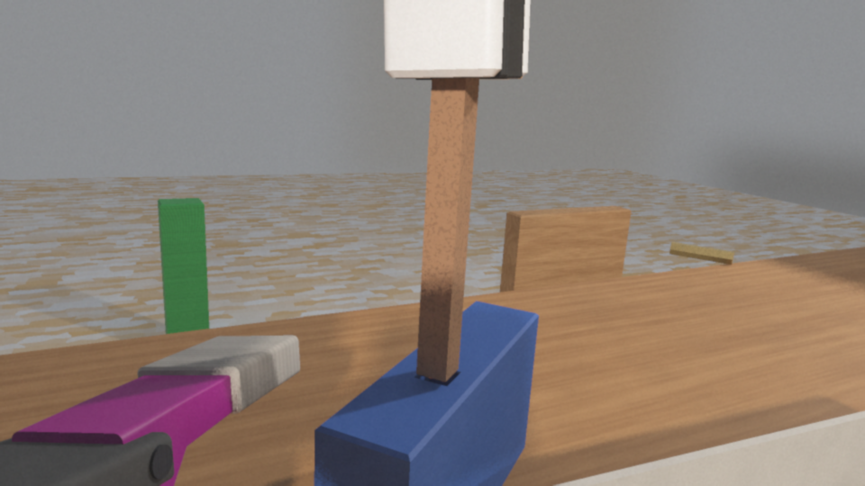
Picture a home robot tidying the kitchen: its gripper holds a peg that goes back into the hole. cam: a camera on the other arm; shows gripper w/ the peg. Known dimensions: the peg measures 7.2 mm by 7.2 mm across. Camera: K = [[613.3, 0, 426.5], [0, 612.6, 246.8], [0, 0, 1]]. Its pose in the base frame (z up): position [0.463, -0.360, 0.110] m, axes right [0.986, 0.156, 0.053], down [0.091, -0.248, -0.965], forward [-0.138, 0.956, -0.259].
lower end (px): (437, 373)
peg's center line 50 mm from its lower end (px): (451, 151)
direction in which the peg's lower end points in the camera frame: [-0.05, 0.96, 0.26]
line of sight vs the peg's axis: 63.5°
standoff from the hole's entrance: 1.1 mm
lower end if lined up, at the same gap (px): (438, 370)
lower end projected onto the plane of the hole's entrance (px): (437, 377)
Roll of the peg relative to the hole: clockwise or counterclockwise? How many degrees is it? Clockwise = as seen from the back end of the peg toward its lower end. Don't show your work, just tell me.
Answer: 0.0°
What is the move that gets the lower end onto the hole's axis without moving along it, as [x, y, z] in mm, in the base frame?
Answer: [0.0, 1.3, 0.0]
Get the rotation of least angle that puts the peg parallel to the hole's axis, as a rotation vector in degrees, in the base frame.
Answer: [0, 0, 0]
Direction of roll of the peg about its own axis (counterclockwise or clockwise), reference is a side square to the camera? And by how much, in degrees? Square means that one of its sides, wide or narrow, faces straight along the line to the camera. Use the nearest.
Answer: clockwise, 23.0°
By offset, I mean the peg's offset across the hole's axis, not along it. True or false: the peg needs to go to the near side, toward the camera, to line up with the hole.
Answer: False
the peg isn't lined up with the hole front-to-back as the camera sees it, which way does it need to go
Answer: back, away from the camera
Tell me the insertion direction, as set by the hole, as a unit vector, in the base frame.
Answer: [0.00, 0.00, -1.00]
